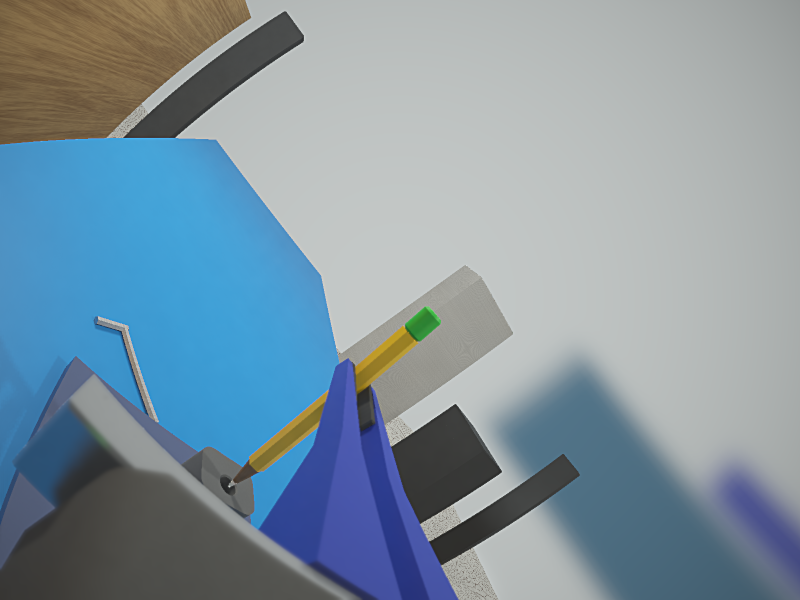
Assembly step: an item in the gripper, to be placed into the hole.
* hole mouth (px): [228, 485]
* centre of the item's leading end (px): [228, 486]
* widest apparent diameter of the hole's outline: 22 px
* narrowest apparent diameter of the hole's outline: 12 px
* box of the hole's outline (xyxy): [221, 475, 236, 494]
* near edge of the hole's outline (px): [223, 488]
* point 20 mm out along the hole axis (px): [260, 465]
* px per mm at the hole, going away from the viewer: 1.3
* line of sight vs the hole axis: 54 deg
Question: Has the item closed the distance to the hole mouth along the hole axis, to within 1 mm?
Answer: yes
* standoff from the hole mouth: 0.2 mm
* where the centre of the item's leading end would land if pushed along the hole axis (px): [228, 486]
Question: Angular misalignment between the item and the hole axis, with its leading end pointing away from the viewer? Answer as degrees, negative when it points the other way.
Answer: 3
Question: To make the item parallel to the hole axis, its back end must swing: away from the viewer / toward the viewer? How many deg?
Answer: 3 deg away
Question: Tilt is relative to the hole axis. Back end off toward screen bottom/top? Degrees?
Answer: Toward screen top, 5°
